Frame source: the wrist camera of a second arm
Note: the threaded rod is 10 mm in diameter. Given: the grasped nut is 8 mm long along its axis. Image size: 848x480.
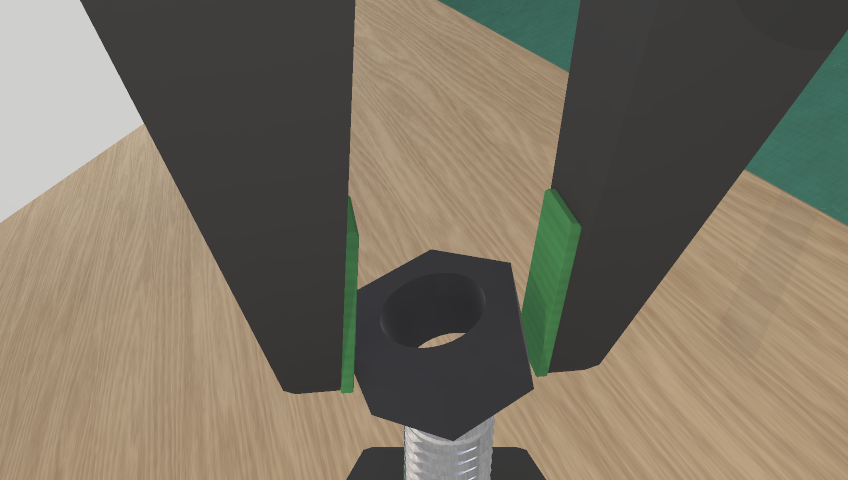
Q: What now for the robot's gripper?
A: Swing the grasped nut's rear end 13° right and 3° farther from the camera, pivoting on its leading end. Then guide it straight on.
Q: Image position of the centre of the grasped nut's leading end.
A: (450, 368)
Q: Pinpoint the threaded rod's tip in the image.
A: (448, 407)
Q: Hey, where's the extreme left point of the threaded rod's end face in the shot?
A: (403, 406)
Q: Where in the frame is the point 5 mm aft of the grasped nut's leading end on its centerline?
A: (440, 334)
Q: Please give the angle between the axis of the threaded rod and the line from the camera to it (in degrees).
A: 43
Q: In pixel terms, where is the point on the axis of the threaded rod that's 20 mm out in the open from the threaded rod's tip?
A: (453, 253)
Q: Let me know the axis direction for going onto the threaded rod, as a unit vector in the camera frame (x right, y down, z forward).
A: [0.00, 0.83, 0.56]
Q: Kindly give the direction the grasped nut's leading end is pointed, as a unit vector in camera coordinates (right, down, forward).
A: [0.23, 0.78, 0.58]
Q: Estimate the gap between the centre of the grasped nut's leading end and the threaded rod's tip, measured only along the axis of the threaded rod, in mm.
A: 5.6
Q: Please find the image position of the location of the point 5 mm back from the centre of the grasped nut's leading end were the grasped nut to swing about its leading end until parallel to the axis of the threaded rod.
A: (451, 331)
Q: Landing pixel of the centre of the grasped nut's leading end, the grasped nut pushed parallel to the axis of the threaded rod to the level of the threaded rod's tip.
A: (449, 407)
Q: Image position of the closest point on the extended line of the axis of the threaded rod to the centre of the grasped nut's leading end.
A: (450, 369)
